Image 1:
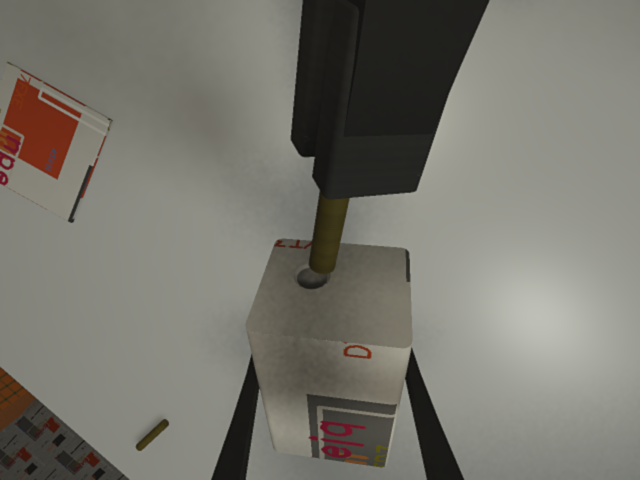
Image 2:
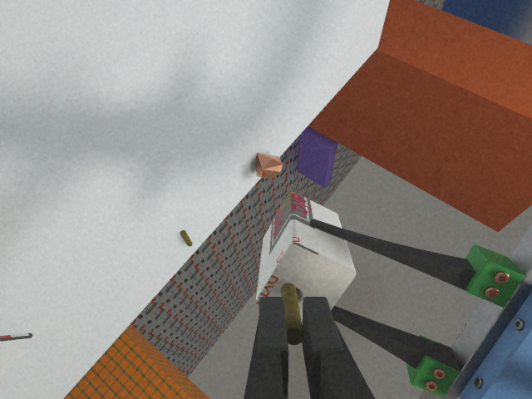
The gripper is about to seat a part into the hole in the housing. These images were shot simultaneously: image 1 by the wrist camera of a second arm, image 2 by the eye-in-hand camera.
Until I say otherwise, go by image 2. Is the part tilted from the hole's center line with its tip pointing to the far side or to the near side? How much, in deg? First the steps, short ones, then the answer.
If it were straight, the part would be seen about 35° from end-on
It's seen about 27° from end-on
Its rear end leans 35 - 27 = 8° to the near side, so its tip points to the far side
Answer: 8° to the far side
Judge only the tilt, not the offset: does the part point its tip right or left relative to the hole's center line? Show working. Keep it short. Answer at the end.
Tip at [288, 290]
30 mm back along its center line: [293, 329]
If it were straight, that would be at [288, 339]
The difference has a component of 4.5 px right
At about 2.81 px/mm, that's 4.5 / 2.81 = 1.6 mm
Its rear end leans asin(1.6 / 30) = 3° that way, so its tip points left
Answer: left
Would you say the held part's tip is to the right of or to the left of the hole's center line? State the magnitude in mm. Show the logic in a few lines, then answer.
Tip at [288, 290], hole at [293, 295]
Gap along the axis ≈ 0.7 mm
Pushed straight in, it lands at [288, 289]
Its miss has a component of 4.8 px left
Scale that way ≈ 2.31 px/mm
Offset = 4.8 / 2.31 = 2.1 mm
Answer: 2.1 mm left
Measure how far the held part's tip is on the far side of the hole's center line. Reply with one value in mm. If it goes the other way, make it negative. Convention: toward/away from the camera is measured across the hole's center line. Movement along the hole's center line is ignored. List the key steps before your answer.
Image 2: tip at [288, 290], hole at [293, 295]
Image 1: tip at [321, 264], hole at [312, 275]
Let g be the gap along the axis, d the offset away from image 2's camera, and s the offset to the right in image 2
s ≈ -2.1 mm
In image 2 it looks -2.4 mm out along the axis: 0.59 g + 0.81 d + 0.01 s = -2.4
In image 1 it looks 2.6 mm out along the axis: 0.71 g - 0.22 d - 0.67 s = 2.6
Solving: g = 0.6 mm, d = -3.4 mm
Answer: -3.4
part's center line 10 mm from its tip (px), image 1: [327, 233]
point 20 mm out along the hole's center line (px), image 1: [308, 208]
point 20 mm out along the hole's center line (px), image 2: [294, 326]
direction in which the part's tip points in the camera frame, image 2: [0.00, -0.23, 0.97]
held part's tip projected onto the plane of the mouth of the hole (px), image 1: [321, 266]
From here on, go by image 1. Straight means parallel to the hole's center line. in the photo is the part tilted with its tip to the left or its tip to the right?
left
